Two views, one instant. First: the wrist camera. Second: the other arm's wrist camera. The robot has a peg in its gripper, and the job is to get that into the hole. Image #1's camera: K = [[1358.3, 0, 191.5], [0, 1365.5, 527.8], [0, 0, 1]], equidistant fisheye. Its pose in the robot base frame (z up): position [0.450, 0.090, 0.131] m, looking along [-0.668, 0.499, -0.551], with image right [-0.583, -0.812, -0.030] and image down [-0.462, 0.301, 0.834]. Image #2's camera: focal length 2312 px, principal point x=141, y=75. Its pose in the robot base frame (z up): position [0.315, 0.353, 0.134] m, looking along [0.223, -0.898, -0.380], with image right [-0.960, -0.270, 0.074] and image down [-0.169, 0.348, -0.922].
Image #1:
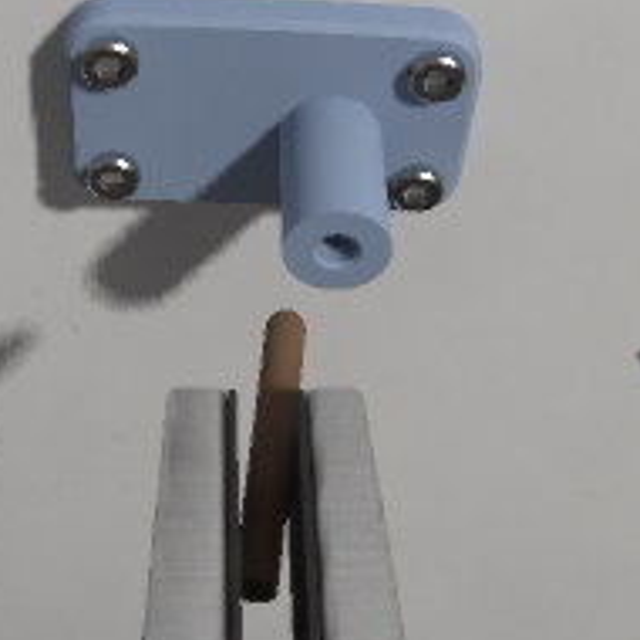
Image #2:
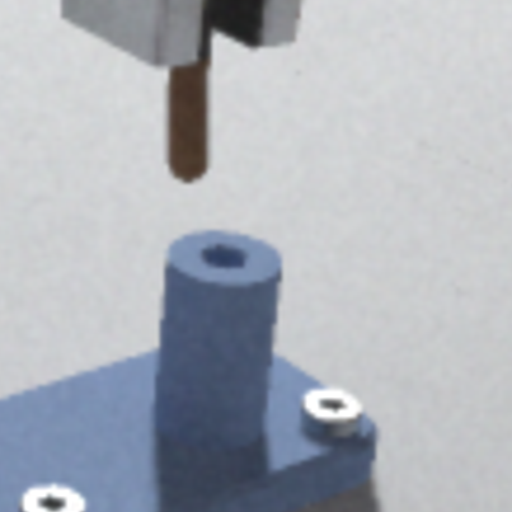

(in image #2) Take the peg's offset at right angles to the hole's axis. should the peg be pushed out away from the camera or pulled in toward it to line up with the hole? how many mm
pushed out away from the camera, 3.4 mm
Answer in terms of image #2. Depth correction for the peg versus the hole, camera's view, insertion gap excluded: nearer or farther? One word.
farther
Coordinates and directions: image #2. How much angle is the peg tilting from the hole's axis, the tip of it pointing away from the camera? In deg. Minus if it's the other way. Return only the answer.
+4
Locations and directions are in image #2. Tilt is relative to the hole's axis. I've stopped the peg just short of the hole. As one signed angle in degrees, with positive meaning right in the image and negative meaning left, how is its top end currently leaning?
-4°
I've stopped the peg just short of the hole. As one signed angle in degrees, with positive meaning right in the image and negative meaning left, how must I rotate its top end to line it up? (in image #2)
4°
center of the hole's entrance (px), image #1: x=337, y=252
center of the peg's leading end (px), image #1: x=287, y=315
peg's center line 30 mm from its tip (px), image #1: x=258, y=560
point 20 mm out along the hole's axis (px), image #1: x=344, y=394
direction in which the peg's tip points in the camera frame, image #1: [0.13, -0.83, 0.54]
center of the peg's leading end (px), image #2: x=188, y=179
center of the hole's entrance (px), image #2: x=224, y=257
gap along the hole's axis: 10.0 mm
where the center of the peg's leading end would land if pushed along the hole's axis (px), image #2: x=180, y=267
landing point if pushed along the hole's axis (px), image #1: x=285, y=247
